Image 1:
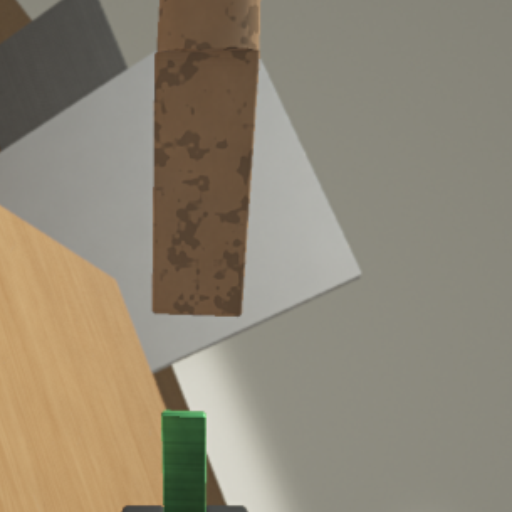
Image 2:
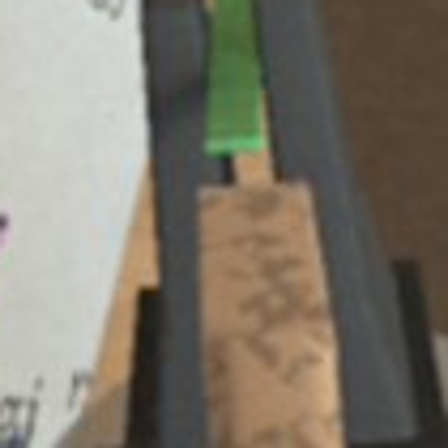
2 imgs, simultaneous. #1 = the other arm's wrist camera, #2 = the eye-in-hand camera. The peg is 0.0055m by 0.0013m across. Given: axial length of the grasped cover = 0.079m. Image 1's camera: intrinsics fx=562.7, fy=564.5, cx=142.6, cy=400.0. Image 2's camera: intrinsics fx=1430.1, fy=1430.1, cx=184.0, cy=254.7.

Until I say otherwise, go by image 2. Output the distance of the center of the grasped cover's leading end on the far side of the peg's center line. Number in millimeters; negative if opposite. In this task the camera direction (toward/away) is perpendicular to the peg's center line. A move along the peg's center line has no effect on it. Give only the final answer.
0

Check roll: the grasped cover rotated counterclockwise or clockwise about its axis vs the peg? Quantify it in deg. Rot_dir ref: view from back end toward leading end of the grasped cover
0.0°

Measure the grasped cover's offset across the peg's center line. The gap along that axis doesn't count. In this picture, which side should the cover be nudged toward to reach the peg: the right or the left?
It should be nudged toward the left.

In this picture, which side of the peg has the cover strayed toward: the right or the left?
It has strayed toward the right.
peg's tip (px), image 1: (183, 411)
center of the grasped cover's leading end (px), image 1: (197, 310)
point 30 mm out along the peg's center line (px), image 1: (180, 142)
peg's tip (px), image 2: (233, 147)
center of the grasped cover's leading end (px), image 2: (252, 211)
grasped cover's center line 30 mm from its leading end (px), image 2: (274, 420)
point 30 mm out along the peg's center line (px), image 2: (233, 323)
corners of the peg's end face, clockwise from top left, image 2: (204, 142), (261, 139), (262, 151), (205, 154)
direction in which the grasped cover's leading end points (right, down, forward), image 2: [-0.01, -0.53, 0.85]
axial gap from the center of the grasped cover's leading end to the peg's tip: 13 mm
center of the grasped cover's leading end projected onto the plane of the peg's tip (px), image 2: (251, 146)
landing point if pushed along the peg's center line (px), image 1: (197, 412)

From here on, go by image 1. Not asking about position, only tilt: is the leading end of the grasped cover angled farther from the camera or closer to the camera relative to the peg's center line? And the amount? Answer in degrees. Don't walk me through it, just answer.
farther, 0.1°
